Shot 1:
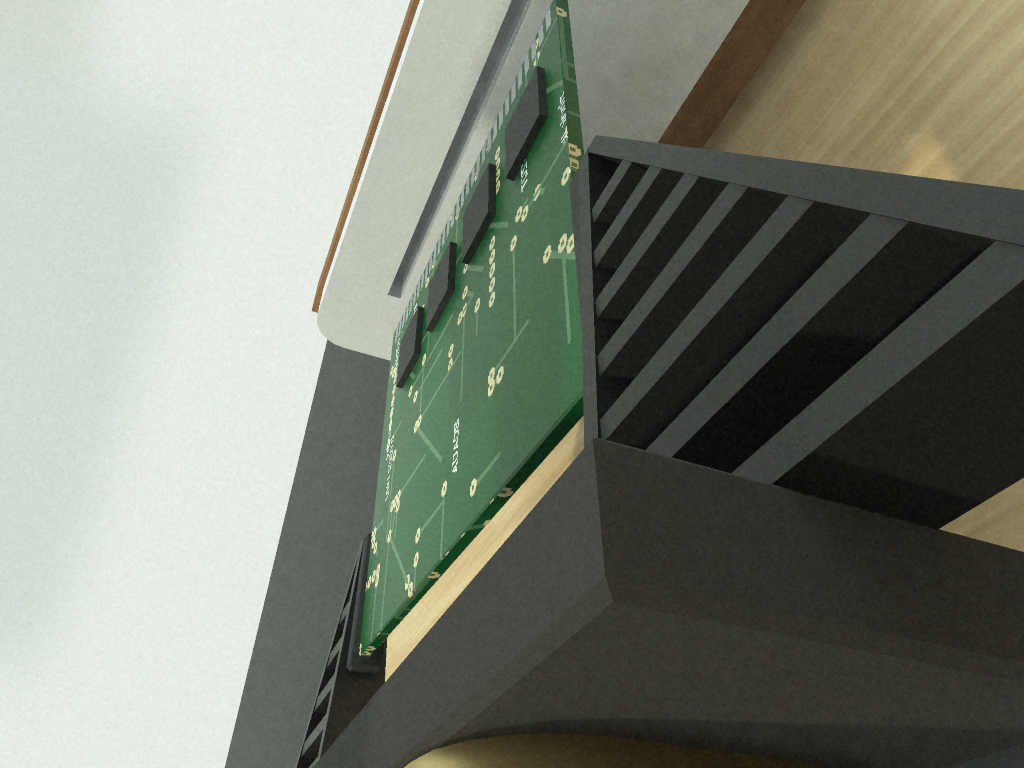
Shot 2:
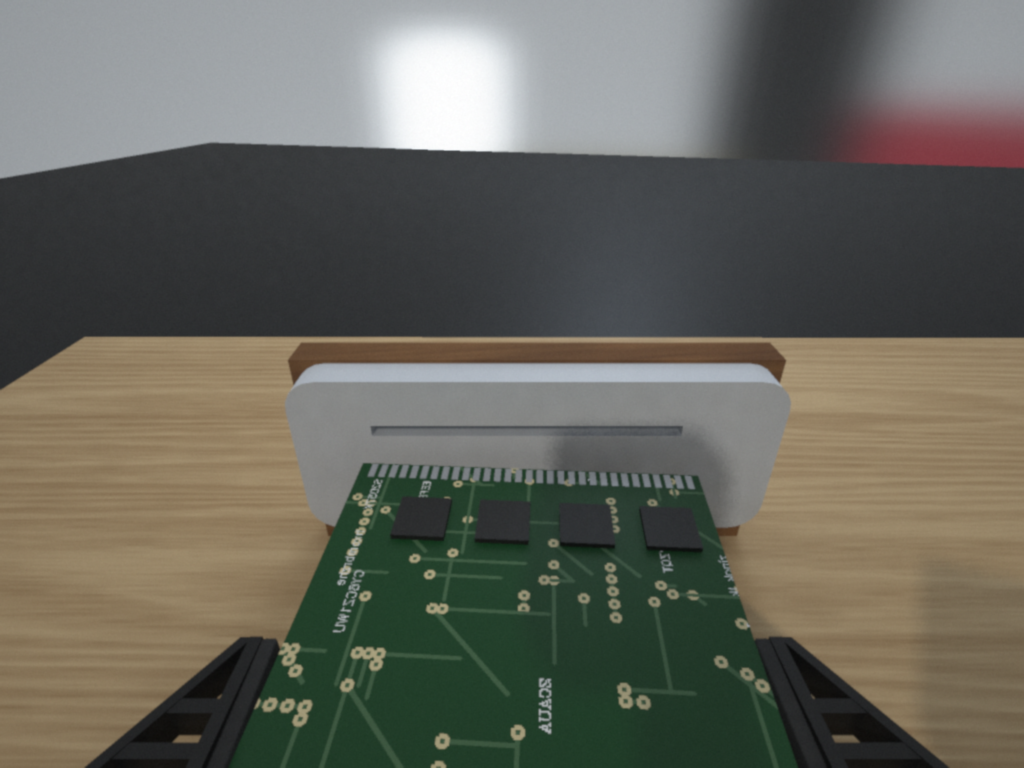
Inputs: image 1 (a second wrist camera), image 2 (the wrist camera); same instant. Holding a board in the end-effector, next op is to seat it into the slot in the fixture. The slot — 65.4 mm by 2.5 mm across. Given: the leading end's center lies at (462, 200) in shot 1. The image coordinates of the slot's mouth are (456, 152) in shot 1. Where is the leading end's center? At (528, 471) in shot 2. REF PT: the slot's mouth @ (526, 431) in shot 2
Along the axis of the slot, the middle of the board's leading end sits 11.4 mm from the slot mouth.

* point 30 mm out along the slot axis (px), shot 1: (445, 283)
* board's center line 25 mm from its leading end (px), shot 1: (457, 331)
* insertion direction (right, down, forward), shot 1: [0.00, -0.75, 0.66]
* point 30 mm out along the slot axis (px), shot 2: (531, 536)
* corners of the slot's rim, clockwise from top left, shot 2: (372, 426), (681, 426), (679, 435), (373, 435)
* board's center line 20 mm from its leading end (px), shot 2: (523, 552)
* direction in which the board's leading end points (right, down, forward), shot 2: [0.06, -0.53, 0.85]
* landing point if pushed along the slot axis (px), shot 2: (526, 437)
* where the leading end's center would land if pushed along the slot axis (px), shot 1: (465, 156)
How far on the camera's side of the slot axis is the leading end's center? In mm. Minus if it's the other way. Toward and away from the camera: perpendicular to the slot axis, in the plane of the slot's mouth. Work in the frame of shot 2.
-1.6
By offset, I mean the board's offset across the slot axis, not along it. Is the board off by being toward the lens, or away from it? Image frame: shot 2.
Away from the lens, 1.6 mm.
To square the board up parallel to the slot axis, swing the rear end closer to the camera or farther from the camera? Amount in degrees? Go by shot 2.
2 deg closer
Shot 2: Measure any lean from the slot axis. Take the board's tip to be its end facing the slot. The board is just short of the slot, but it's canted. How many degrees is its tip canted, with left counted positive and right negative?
-3°
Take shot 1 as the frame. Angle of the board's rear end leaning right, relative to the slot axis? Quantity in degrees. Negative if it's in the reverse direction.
1
